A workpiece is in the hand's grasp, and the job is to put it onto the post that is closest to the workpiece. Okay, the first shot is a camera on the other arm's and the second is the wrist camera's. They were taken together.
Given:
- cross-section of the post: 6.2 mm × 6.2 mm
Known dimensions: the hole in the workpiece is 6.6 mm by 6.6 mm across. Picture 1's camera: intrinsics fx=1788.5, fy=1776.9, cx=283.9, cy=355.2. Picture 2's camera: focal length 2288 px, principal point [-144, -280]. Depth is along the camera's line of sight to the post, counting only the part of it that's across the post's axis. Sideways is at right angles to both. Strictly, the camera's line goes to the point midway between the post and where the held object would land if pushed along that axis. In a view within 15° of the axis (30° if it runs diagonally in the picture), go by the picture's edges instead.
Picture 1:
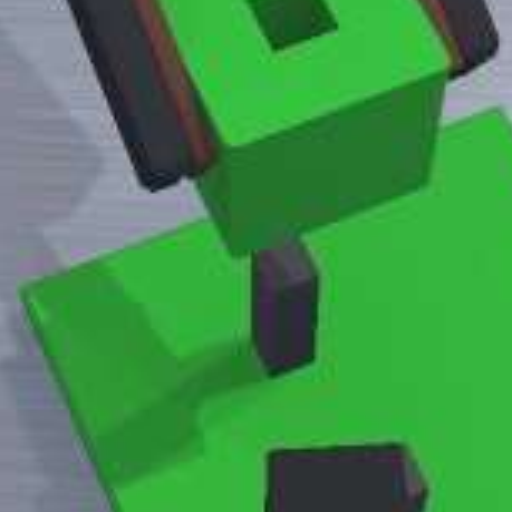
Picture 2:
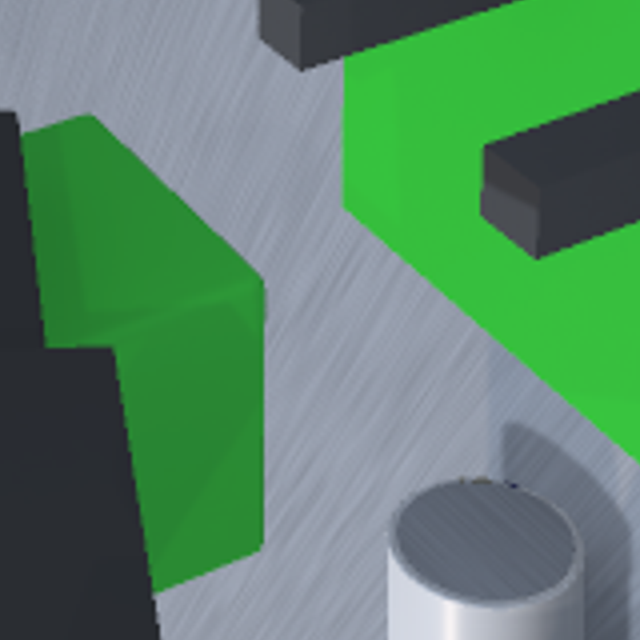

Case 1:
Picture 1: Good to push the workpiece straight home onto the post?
Yes. It's lined up and straight, so slide it straight on.
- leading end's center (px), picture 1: [289, 137]
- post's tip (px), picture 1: [285, 262]
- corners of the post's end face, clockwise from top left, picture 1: [250, 250], [298, 232], [320, 274], [272, 293]
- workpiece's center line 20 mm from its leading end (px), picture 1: [291, 23]
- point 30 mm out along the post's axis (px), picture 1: [289, 126]
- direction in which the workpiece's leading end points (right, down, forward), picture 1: [-0.01, 0.41, 0.91]
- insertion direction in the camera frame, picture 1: [-0.01, 0.41, 0.91]
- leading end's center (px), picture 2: [174, 324]
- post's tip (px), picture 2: [509, 202]
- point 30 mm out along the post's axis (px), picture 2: [147, 334]
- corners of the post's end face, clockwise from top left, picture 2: [483, 144], [539, 188], [535, 260], [479, 215]
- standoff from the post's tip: 28 mm
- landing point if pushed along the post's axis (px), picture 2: [509, 202]
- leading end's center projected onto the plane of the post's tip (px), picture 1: [285, 262]
